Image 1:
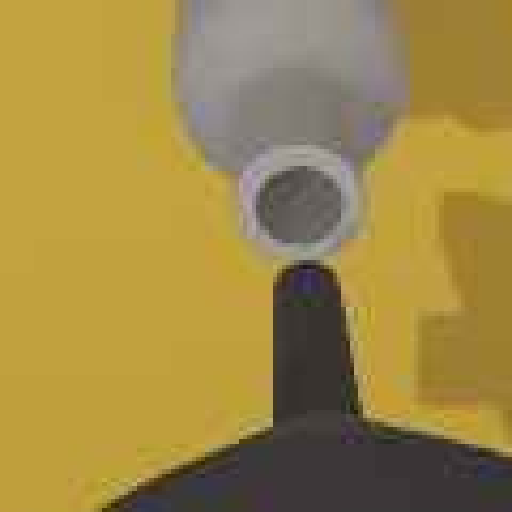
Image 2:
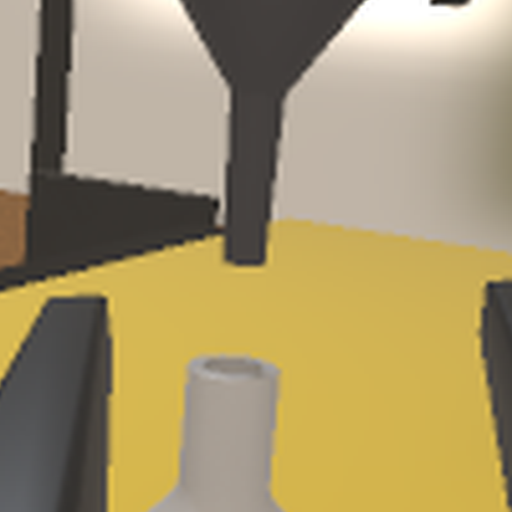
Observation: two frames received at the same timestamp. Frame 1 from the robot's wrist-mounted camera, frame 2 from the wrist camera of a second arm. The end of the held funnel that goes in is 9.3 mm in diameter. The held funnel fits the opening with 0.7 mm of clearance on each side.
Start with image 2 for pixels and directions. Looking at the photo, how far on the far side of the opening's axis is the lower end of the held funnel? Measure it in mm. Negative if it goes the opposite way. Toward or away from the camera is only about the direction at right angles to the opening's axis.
0
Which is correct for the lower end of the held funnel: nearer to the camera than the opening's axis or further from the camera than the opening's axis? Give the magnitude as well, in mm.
0 mm
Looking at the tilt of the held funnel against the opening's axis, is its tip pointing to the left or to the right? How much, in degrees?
0°
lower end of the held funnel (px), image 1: (306, 289)
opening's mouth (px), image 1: (299, 207)
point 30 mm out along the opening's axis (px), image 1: (311, 348)
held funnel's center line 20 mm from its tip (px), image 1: (315, 395)
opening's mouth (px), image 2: (234, 366)
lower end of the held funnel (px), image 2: (243, 262)
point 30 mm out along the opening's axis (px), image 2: (249, 194)
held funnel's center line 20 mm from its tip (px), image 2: (253, 145)
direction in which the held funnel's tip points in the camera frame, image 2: [-0.09, 0.98, 0.18]
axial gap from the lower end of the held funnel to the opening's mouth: 18 mm
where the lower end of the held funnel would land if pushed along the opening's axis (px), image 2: (234, 366)
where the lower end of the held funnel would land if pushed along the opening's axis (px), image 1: (299, 207)
